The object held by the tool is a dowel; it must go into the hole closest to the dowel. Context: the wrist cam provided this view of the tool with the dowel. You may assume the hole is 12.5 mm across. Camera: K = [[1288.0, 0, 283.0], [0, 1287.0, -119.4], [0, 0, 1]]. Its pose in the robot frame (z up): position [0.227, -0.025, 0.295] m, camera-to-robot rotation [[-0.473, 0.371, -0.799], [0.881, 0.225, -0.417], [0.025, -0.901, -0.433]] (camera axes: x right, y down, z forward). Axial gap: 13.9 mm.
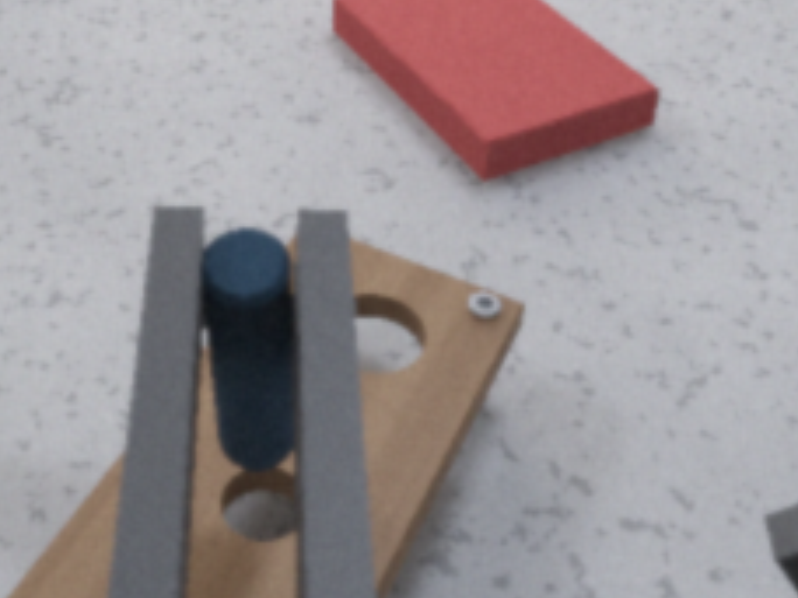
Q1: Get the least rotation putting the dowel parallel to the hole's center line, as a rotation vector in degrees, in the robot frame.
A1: [4, -13, 0]
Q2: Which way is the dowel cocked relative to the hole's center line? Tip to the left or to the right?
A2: Right
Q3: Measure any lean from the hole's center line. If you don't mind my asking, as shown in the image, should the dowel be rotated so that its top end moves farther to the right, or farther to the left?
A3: Its top end should move 3° farther to the right.
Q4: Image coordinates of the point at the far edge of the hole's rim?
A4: [265, 465]
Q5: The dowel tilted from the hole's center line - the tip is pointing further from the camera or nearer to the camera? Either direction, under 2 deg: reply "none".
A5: Further
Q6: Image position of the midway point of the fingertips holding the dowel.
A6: [249, 267]
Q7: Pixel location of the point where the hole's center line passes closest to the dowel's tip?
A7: [266, 433]
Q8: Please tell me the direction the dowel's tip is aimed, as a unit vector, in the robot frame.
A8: [-0.22, -0.06, -0.97]
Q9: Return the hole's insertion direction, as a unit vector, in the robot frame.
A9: [0.00, 0.00, -1.00]
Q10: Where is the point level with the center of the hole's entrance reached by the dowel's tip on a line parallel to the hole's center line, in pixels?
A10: [256, 505]
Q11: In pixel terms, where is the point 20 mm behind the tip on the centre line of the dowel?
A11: [252, 355]
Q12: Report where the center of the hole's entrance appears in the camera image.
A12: [264, 502]
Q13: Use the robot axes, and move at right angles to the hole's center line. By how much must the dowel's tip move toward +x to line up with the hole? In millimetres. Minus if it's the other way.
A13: -0.9
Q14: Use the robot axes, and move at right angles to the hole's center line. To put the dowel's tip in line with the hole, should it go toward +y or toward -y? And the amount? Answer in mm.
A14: 0.7 mm +y
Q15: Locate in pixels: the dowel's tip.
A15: [258, 435]
